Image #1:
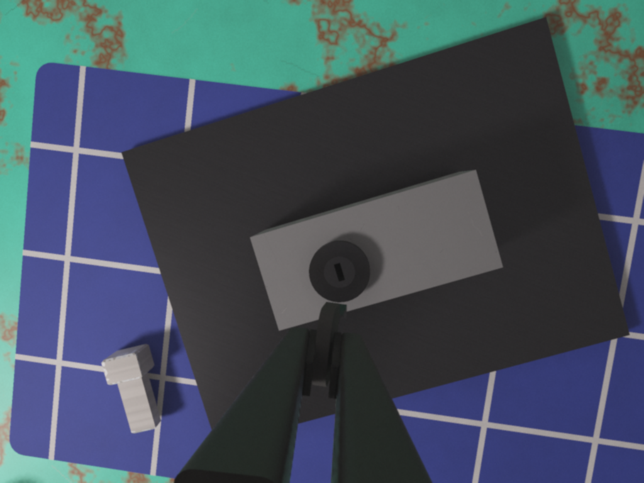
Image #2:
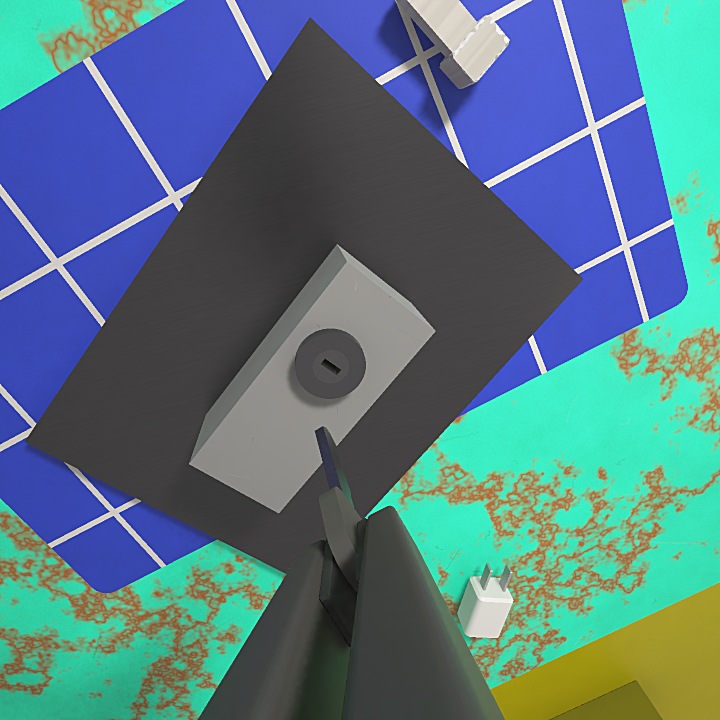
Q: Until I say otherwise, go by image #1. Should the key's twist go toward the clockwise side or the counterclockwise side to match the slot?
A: counterclockwise

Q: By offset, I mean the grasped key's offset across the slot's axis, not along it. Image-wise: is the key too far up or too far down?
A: Too far down

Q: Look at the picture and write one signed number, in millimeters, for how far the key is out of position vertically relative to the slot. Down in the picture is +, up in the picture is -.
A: +5.8 mm

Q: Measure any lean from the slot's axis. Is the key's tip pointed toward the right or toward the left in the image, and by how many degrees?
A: Toward the right, 4°

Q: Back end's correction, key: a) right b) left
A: a

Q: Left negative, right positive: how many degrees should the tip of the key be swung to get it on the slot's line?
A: -4°

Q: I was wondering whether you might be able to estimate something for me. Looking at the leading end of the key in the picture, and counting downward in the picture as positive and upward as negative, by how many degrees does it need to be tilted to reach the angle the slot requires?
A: -2°

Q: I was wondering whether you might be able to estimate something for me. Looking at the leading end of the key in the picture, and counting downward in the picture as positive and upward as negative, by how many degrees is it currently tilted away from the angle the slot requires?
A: +2°

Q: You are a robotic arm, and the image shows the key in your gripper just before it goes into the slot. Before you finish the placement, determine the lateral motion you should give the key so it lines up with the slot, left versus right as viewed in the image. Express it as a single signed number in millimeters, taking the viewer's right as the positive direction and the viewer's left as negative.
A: -2.9 mm
